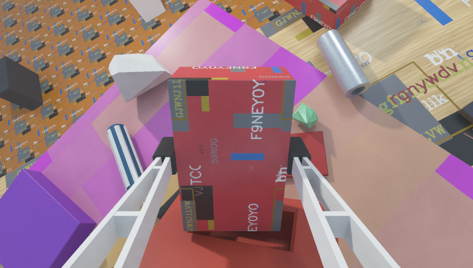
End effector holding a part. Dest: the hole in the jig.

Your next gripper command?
Swing the part's tail end 4° left, pivoting on its tip. Turn it 17° clockwise, as seen from its tail end. Move the part 7.1 mm right and 2.0 mm toward the camera. Then guide it straight in.

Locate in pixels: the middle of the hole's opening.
[244, 219]

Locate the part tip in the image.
[232, 214]

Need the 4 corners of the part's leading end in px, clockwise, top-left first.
[190, 199], [273, 199], [280, 231], [183, 231]

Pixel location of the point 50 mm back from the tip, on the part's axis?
[231, 137]

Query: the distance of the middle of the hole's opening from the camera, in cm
16.1 cm

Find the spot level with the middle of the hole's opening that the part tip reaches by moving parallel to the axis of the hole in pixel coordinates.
[232, 218]

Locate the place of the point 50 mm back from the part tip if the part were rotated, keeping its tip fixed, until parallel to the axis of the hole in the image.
[224, 138]
